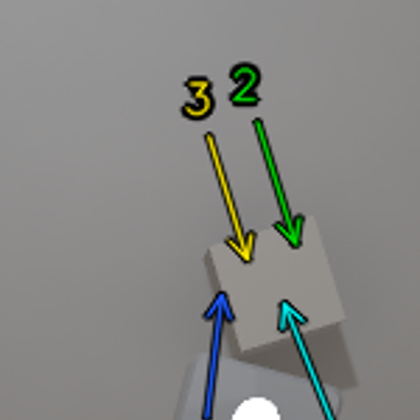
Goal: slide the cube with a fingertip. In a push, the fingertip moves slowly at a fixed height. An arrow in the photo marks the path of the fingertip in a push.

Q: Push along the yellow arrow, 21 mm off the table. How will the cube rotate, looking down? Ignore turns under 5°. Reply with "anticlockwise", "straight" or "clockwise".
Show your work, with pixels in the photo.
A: The push goes from (209, 135) to (247, 259).
In the photo, it goes mostly down.
The center of mass is at (273, 288).
The push's line passes left of the center of mass.
Pushing down, left of the center of mass, turns it counterclockwise.
Answer: anticlockwise
